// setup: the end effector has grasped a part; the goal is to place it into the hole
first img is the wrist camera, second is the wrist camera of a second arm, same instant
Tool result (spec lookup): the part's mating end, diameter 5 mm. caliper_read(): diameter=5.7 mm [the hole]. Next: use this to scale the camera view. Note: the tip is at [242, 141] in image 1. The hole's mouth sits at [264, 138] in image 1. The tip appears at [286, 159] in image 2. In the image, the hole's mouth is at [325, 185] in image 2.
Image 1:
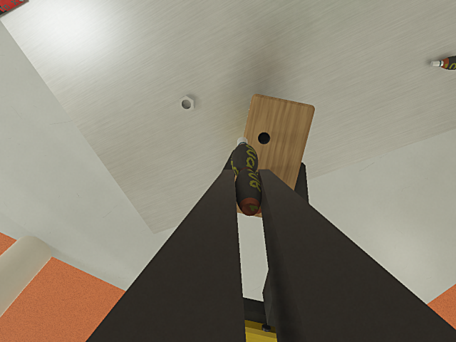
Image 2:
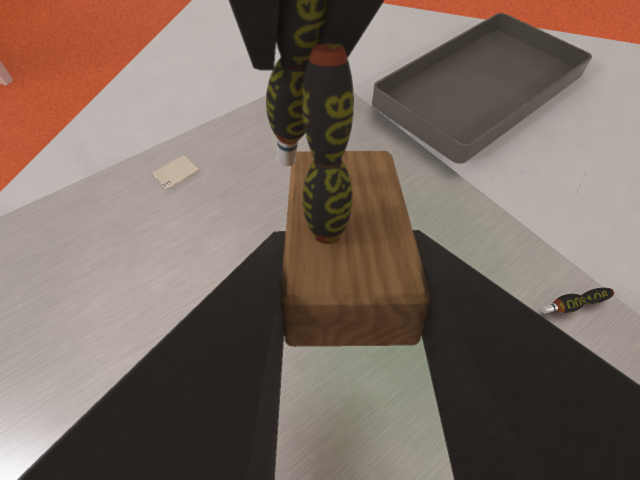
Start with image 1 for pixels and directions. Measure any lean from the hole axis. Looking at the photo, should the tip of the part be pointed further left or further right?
It should be pointed further right.
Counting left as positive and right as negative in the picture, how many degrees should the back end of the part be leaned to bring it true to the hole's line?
4.1°
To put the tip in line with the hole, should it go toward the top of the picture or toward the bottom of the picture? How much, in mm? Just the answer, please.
Up, 0.5 mm
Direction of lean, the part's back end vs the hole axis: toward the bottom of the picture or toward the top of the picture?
Down
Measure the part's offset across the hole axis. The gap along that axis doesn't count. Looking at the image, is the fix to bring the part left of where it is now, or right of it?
The fix is to bring it right.
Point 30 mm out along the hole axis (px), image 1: [267, 146]
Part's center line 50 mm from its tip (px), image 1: [249, 206]
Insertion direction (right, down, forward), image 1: [0.07, -0.22, 0.97]
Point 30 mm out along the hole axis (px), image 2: [325, 77]
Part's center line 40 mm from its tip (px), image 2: [299, 8]
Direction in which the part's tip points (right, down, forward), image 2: [-0.13, 0.53, 0.84]
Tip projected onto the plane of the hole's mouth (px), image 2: [288, 190]
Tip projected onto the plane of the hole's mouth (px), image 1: [242, 139]
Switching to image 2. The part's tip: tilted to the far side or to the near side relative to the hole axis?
Far side
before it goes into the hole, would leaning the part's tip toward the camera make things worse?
no
